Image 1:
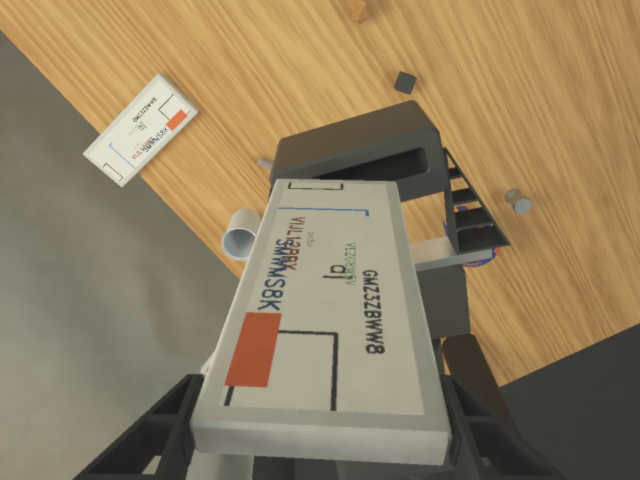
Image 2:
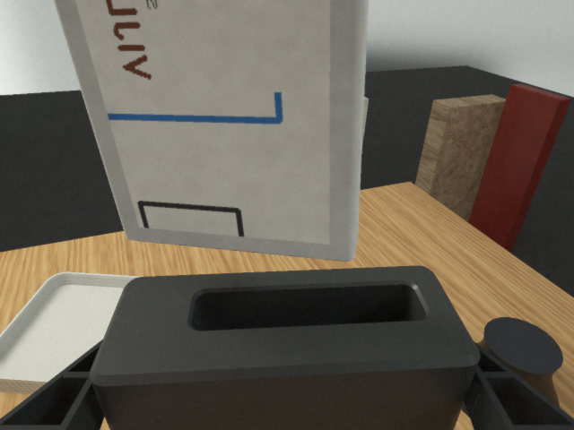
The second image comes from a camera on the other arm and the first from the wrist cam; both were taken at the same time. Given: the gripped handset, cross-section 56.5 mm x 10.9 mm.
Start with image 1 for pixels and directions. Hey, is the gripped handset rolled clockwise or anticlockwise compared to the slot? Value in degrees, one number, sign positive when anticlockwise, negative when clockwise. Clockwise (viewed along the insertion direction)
-17

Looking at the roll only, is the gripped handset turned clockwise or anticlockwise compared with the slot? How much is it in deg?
Clockwise, 17°

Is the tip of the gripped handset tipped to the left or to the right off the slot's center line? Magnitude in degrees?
Right, 3°

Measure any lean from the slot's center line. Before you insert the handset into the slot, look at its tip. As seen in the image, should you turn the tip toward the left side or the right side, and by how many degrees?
The left side, 3 degrees

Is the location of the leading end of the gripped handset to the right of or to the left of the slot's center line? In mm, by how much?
Left, 17.4 mm

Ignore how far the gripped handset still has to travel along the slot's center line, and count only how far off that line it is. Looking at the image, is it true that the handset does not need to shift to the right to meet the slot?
No

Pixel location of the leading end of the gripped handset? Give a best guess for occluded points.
x=335, y=189

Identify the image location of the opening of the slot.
x=369, y=175

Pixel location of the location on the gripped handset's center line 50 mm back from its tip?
x=332, y=243

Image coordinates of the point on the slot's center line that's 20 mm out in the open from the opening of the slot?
x=373, y=191

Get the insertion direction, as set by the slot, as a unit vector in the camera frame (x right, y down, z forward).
[0.00, -0.50, 0.87]

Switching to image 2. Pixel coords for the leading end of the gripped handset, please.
x=239, y=240

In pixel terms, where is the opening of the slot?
x=308, y=303

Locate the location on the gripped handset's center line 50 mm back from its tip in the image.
x=208, y=13

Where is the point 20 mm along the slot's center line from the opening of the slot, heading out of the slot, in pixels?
x=311, y=240

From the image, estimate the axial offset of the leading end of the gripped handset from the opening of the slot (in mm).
17.5 mm

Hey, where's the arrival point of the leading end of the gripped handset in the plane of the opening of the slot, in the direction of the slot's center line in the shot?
x=243, y=294

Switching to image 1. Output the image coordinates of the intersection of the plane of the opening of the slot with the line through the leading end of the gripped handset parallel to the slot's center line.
x=334, y=176

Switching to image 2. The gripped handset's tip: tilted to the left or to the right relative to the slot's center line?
Right

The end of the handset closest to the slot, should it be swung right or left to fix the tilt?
It should be swung left.
